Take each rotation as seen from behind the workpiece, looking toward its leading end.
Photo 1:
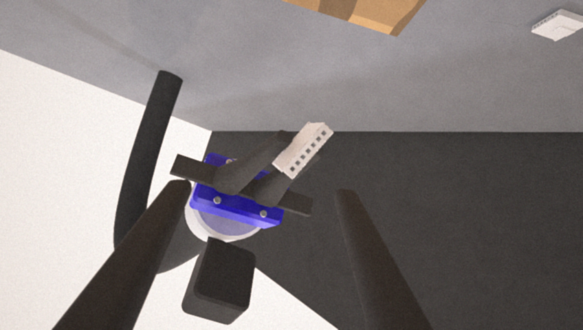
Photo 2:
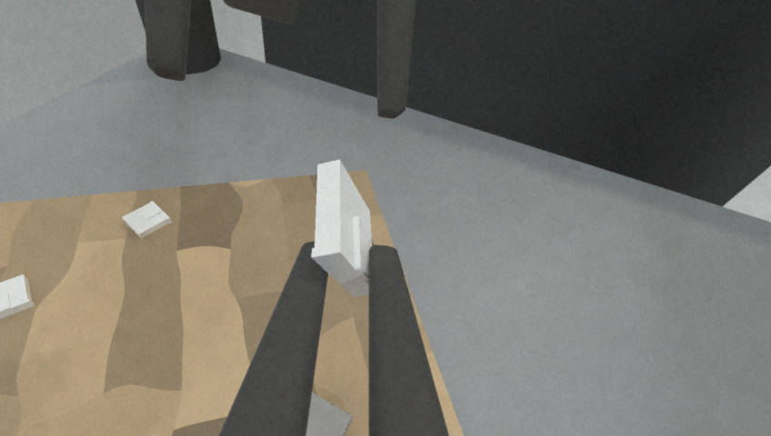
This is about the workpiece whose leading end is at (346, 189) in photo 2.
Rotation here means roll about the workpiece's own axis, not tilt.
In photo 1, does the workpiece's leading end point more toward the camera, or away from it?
toward

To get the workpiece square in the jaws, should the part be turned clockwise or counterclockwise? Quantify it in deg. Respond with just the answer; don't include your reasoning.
clockwise, 21°

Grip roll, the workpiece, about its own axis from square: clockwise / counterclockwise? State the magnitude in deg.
counterclockwise, 21°
